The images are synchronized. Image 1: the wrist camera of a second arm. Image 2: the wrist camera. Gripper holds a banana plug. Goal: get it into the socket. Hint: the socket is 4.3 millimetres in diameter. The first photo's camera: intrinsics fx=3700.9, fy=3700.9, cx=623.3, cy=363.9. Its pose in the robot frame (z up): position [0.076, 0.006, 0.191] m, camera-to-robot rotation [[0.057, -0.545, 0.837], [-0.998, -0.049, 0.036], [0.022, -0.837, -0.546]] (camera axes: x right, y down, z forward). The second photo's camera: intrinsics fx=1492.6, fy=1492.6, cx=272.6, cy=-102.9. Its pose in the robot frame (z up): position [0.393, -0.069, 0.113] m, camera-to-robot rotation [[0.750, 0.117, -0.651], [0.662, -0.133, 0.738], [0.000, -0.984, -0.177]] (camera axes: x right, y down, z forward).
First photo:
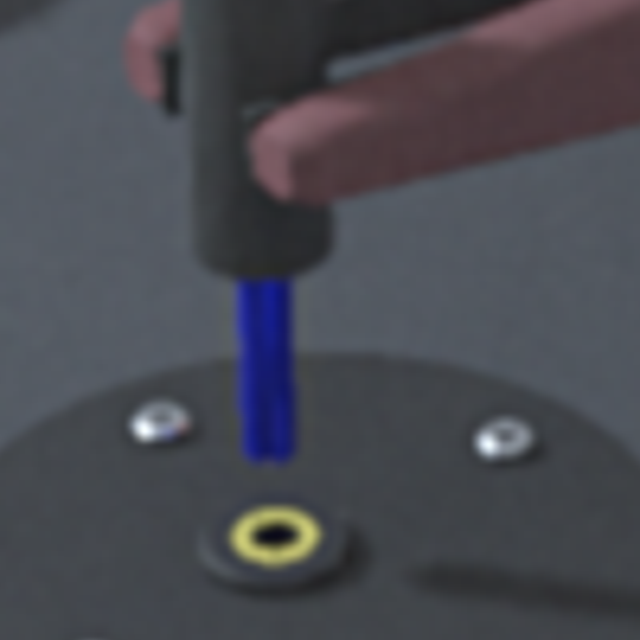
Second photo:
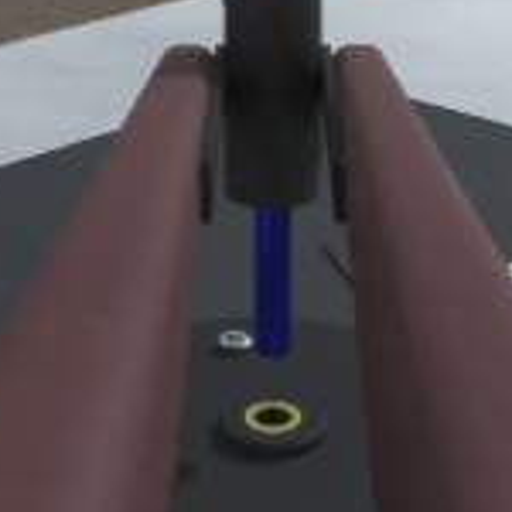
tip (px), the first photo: [270, 456]
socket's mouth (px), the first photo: [275, 536]
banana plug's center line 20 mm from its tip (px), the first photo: [262, 220]
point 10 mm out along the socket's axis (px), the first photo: [271, 423]
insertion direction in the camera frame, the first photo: [-0.02, 0.84, 0.55]
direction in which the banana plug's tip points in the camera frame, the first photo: [-0.02, 0.84, 0.55]
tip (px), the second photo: [273, 353]
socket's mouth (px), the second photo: [272, 417]
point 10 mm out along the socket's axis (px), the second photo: [272, 329]
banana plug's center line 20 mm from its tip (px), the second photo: [273, 172]
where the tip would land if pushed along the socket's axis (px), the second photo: [273, 416]
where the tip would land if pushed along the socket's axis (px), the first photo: [273, 536]
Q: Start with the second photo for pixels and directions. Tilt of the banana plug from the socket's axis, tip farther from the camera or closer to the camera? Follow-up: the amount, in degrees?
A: 0°
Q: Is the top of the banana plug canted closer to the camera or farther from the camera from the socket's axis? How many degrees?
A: 0°
